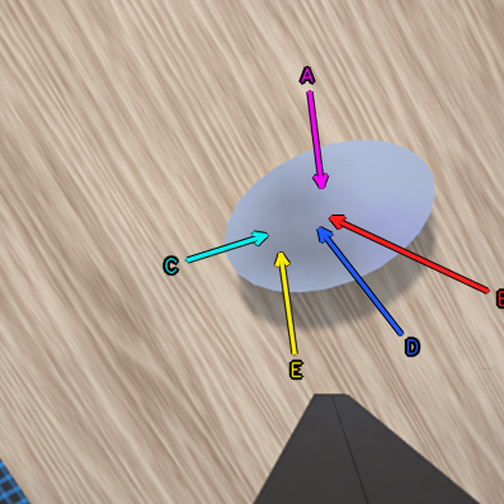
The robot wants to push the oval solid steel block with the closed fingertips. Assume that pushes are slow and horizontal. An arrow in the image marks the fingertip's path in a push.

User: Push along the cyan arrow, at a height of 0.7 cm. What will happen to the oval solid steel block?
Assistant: It slides along with almost no turn.
